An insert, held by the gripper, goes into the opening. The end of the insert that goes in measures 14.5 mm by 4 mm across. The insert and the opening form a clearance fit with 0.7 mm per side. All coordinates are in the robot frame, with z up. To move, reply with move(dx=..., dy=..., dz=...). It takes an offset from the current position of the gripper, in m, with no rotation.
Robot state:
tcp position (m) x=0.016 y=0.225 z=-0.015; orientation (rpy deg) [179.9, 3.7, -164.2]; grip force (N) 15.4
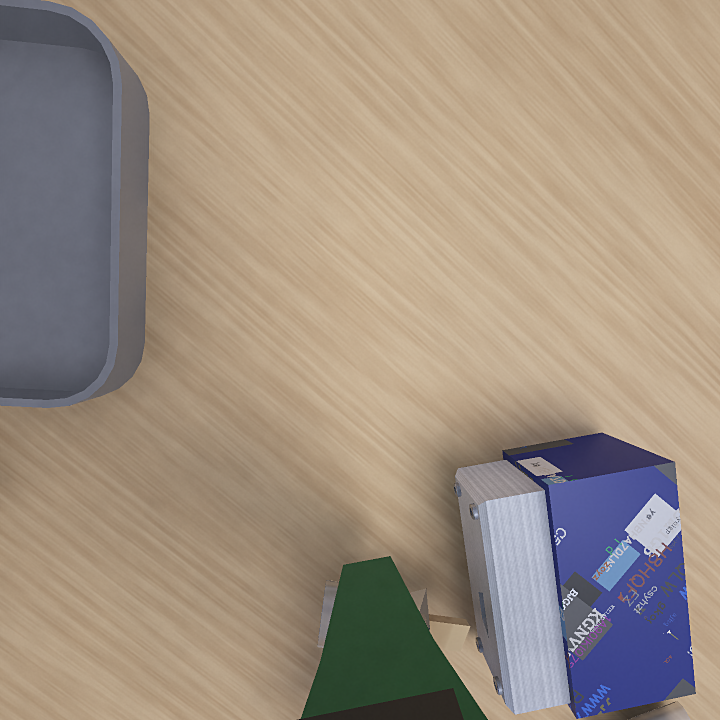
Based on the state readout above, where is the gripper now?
x=0.016 y=0.225 z=-0.015
